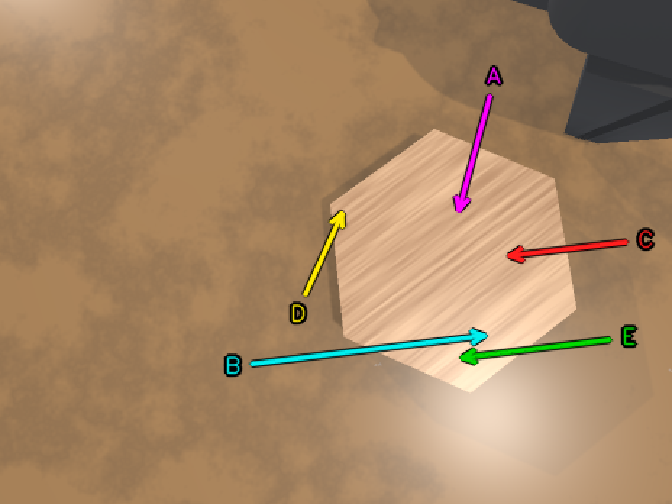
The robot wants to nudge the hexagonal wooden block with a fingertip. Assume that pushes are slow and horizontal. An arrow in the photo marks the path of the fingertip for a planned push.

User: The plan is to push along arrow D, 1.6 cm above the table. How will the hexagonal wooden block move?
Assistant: It slides, and turns clockwise by about 15° (seen from above).
